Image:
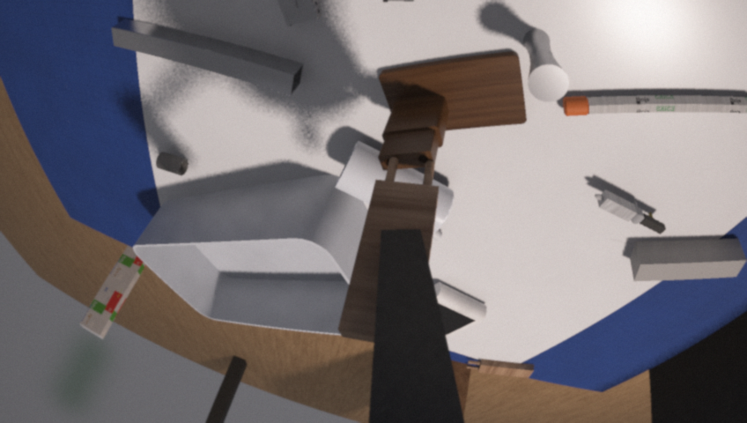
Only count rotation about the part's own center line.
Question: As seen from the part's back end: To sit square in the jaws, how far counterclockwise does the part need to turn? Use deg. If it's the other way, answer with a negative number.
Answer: -3

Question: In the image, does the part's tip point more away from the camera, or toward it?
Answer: Away

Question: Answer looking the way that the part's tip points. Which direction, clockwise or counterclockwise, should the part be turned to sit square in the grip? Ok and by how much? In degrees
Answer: Clockwise, 3°
